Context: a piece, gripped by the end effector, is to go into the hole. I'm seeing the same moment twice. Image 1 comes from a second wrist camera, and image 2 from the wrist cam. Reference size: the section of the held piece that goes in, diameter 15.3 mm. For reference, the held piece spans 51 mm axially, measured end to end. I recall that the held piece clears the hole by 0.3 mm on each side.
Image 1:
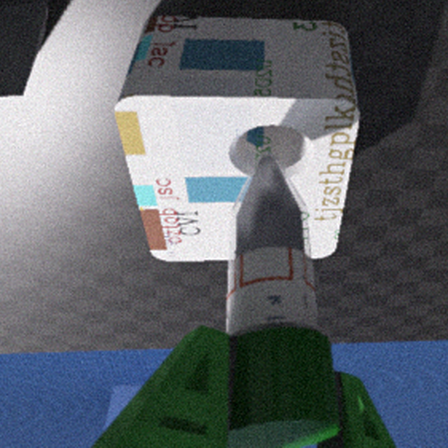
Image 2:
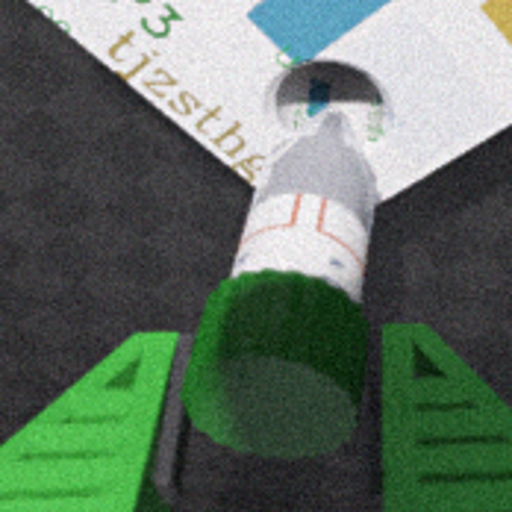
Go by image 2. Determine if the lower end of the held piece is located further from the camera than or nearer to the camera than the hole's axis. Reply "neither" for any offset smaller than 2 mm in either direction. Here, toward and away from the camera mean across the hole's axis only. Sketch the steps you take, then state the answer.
Image 2: leading end at (333, 117), hole at (328, 115)
Image 1: leading end at (267, 157), hole at (271, 153)
Let g be the gap along the axis, d the offset away from image 2's camera, and s the offset to the right in image 2
s ≈ 0.7 mm
In image 2 it looks 0.3 mm out along the axis: 0.61 g + 0.8 d = 0.3
In image 1 it looks 0.7 mm out along the axis: 0.77 g - 0.42 d - 0.47 s = 0.7
Solving: g = 1.1 mm, d = -0.5 mm
So: neither
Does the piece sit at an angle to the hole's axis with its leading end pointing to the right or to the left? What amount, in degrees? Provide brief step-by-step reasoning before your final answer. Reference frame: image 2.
Leading end at (333, 117)
50 mm back along its center line: (271, 402)
If it were straight, that would be at (299, 404)
The difference has a component of 28.4 px to the left
At about 9.4 px/mm, that's 28.4 / 9.4 = 3.0 mm
Its back end leans asin(3.0 / 50) = 3° that way, so its leading end points to the right
So: right, 3°
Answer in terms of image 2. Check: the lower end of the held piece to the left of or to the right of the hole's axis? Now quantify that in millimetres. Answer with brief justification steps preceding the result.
Leading end at (333, 117), hole at (328, 115)
Gap along the axis ≈ 1.1 mm
Pushed straight in, it lands at (334, 112)
Its miss has a component of 5.1 px to the right
Scale that way ≈ 7.07 px/mm
Offset = 5.1 / 7.07 = 0.7 mm
So: right, 0.7 mm
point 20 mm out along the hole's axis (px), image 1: (269, 235)
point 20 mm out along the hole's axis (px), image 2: (316, 210)
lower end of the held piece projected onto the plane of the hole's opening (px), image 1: (267, 153)
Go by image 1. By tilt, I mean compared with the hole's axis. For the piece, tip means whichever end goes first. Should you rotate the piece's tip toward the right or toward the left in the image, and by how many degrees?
Toward the right, 3°
